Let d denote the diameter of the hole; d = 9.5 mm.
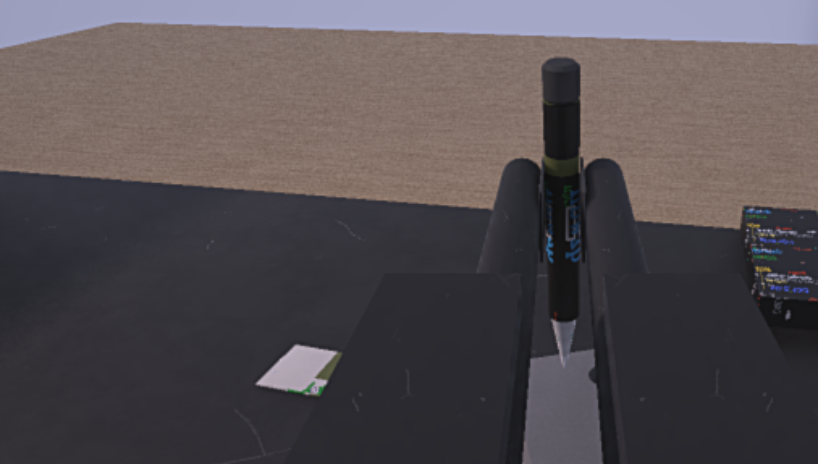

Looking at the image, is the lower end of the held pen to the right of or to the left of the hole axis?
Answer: Left
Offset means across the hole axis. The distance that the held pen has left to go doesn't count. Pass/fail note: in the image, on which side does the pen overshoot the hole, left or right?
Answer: Left
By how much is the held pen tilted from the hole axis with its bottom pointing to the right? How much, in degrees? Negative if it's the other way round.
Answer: 0
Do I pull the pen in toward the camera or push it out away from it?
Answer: Push it out away from the camera, 2.0 mm.
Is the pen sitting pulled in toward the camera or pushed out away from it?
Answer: Pulled in toward the camera, 2.0 mm.
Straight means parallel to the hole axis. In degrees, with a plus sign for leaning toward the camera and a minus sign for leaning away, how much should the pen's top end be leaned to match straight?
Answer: -4°
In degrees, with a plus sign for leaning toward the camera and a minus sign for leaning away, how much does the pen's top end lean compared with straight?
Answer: +4°
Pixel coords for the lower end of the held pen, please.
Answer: (564, 366)
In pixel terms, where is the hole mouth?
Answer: (604, 375)
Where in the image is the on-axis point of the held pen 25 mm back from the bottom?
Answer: (563, 297)
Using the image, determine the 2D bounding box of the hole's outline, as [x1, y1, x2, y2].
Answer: [588, 364, 620, 386]
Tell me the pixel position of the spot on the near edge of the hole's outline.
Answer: (604, 386)
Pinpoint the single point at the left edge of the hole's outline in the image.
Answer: (588, 374)
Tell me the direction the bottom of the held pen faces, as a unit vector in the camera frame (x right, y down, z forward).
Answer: [0.01, 0.88, 0.48]
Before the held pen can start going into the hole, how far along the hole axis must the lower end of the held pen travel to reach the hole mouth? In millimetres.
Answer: 4.4 mm
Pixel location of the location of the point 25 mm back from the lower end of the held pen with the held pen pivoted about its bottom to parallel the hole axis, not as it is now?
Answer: (564, 293)
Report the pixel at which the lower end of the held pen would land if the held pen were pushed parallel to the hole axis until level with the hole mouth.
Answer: (564, 378)
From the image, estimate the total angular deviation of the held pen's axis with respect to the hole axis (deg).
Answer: 4
